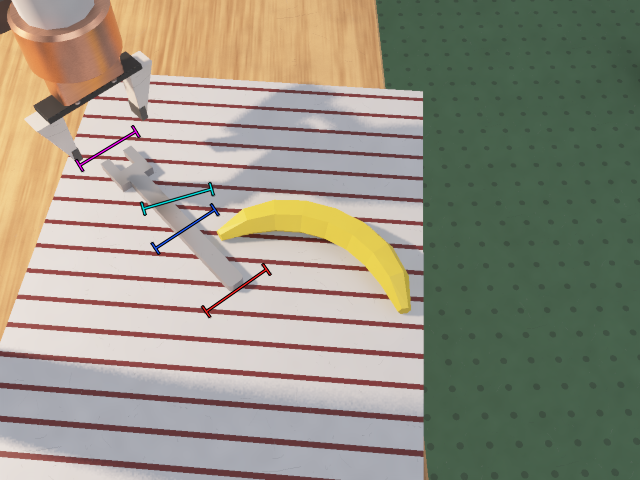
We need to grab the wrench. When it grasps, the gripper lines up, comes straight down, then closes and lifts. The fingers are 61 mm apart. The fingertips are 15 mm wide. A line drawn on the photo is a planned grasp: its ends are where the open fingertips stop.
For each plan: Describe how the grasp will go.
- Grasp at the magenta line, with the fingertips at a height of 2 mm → The fingers miss it, and close on air.
